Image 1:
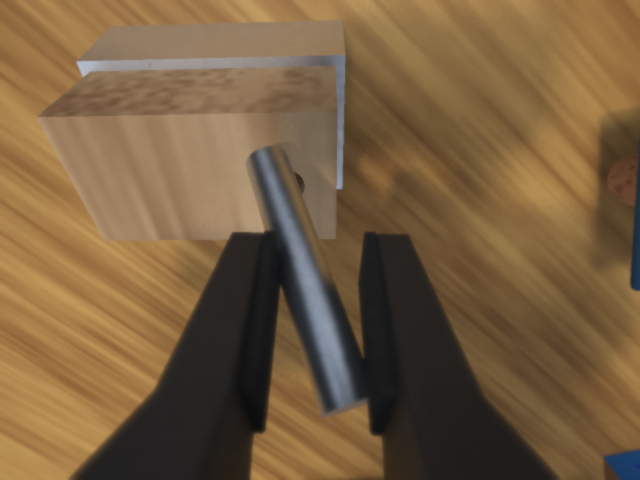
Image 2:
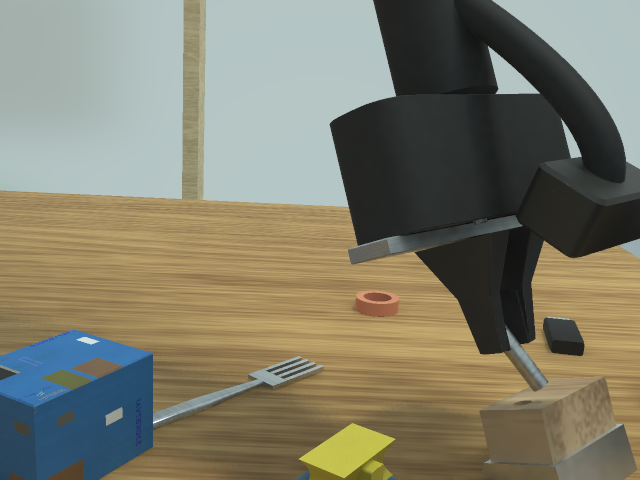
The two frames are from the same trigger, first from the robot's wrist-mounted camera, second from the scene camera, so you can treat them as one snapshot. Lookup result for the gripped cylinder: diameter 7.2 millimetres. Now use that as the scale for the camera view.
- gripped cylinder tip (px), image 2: (540, 386)
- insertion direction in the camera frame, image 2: [0.21, 0.98, -0.05]
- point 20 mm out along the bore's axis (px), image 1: (275, 260)
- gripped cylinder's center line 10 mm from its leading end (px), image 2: (525, 365)
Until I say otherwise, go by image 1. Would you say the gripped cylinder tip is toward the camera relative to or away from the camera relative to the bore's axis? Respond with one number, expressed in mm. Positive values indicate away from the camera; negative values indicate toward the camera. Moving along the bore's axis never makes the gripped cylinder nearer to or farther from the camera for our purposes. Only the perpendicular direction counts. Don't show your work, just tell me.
-9
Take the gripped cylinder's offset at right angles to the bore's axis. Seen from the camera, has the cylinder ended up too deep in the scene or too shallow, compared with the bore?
Too shallow
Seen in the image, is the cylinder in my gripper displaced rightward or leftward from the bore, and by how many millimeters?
Leftward, 4 mm
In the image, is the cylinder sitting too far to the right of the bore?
No
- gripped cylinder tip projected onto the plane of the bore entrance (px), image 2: (544, 401)
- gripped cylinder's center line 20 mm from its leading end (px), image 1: (301, 263)
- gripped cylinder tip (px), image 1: (267, 162)
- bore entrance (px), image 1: (284, 186)
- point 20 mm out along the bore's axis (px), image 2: (511, 354)
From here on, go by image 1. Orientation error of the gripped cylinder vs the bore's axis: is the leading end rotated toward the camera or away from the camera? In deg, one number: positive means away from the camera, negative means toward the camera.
-12
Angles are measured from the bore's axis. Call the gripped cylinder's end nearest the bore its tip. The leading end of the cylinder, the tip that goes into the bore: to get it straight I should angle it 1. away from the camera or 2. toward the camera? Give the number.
1
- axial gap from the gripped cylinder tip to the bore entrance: 6 mm
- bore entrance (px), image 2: (522, 403)
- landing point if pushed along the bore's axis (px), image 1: (270, 143)
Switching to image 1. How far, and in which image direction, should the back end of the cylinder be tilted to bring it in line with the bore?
21° to the left
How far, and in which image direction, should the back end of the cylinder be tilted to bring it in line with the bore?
21° to the left
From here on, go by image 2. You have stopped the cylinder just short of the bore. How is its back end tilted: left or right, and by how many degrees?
Left, 24°
